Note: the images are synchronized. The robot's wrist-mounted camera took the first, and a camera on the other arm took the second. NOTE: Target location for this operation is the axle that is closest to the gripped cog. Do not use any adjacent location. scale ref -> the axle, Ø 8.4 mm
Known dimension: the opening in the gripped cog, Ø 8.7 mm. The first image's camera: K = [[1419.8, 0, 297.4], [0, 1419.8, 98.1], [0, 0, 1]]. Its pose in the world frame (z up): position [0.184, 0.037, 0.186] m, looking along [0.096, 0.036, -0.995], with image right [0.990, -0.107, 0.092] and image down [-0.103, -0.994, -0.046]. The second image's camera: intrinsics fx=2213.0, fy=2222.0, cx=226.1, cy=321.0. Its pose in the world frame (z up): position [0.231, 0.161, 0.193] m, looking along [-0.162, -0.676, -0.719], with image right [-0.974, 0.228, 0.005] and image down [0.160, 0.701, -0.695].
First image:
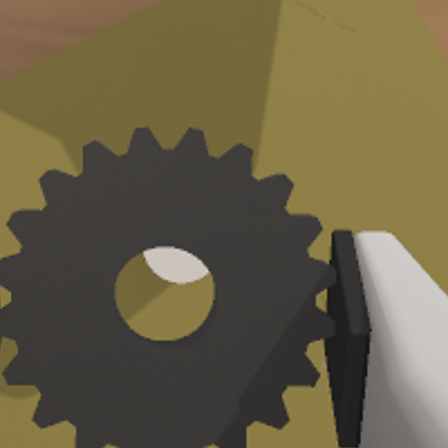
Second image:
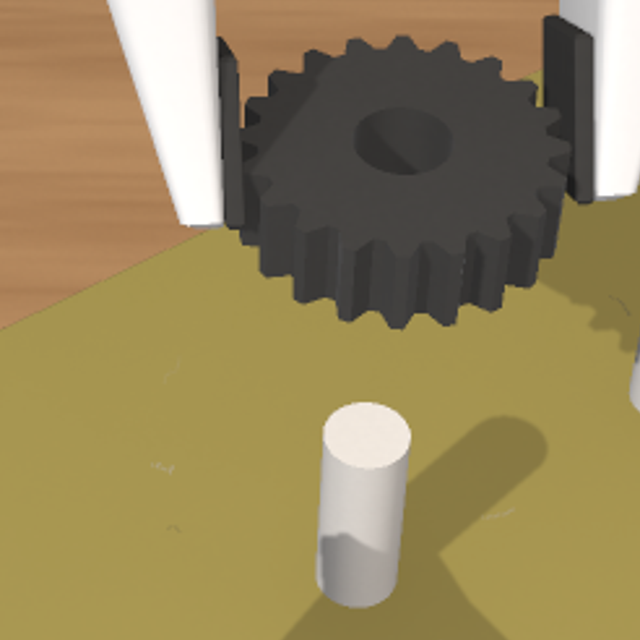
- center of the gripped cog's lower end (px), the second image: x=397, y=212
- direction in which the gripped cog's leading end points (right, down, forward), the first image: [-0.09, 0.05, 0.99]
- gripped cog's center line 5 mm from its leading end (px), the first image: x=164, y=296
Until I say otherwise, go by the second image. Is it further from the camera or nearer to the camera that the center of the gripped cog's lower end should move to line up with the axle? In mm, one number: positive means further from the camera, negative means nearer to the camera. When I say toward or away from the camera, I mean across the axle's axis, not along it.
-3
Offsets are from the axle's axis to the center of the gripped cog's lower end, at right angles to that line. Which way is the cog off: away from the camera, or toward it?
away
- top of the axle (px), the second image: x=367, y=435
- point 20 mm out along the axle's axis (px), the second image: x=378, y=287
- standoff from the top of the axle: 26 mm
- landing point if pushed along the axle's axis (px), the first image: x=165, y=269
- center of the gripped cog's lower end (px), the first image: x=164, y=291
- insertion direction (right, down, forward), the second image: [-0.01, 0.70, 0.72]
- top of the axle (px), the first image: x=182, y=243
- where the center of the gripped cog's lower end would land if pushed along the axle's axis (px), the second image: x=380, y=412
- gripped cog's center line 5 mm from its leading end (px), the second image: x=400, y=170
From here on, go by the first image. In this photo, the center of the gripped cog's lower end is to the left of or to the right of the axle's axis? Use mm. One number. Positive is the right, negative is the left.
-2
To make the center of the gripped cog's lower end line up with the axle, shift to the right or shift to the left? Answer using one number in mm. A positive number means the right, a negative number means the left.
2
